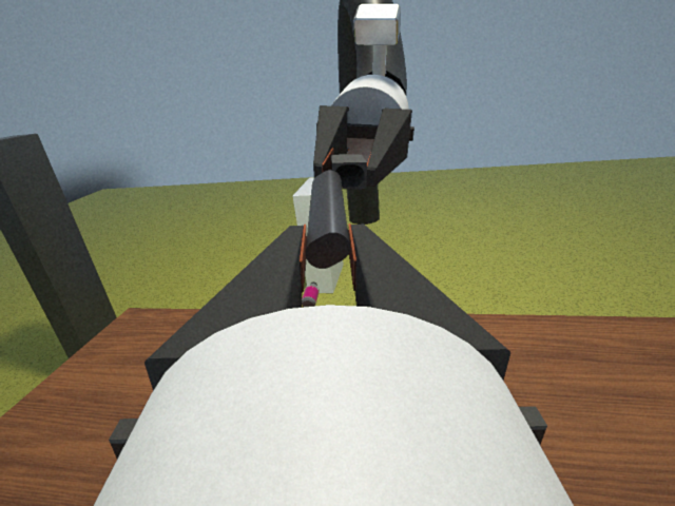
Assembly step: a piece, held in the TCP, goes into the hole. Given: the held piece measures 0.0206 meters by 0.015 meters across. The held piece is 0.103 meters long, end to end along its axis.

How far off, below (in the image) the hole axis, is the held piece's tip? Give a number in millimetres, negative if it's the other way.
4.8
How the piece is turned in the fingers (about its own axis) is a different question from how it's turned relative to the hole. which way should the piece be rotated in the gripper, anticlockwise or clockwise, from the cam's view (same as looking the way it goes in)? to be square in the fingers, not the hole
clockwise
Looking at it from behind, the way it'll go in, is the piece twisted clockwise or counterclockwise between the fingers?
counterclockwise
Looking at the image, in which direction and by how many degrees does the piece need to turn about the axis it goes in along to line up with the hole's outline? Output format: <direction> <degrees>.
clockwise 30.7
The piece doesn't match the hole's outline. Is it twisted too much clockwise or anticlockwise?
anticlockwise
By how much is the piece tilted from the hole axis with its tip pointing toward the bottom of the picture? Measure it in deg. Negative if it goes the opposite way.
-5.9
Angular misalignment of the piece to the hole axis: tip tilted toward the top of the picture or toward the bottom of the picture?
Up
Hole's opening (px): (349, 175)
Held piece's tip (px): (326, 183)
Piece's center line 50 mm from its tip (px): (326, 209)
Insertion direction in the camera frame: [-0.02, -0.37, 0.93]
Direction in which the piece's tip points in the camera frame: [-0.03, -0.46, 0.89]
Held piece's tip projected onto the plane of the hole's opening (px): (326, 183)
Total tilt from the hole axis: 5.9 degrees
